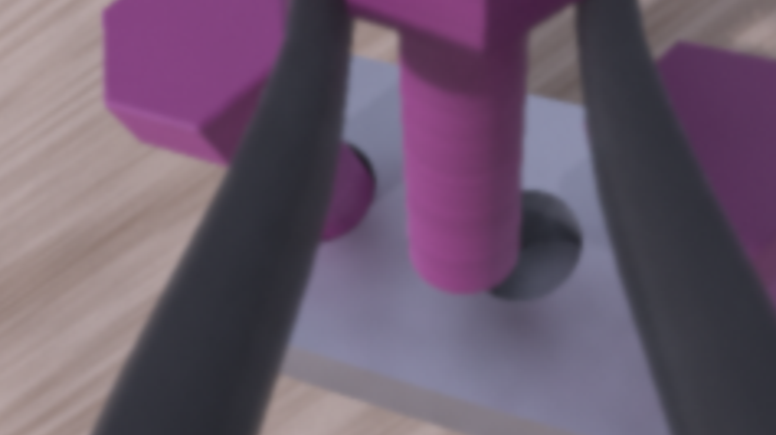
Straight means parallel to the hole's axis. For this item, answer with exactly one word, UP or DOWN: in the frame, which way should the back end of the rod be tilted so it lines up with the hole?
DOWN
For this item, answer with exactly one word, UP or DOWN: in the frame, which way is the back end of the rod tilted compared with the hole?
UP
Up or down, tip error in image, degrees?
Down 9°
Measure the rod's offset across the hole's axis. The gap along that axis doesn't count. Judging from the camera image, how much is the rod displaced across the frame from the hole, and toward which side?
4.7 mm toward the left
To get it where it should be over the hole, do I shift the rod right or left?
right
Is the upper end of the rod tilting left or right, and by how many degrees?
Right, 14 degrees
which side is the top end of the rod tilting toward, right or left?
right
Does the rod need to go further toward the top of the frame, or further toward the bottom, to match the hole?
Further toward the top
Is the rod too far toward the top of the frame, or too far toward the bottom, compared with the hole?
Too far toward the bottom
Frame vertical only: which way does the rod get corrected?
Toward the top
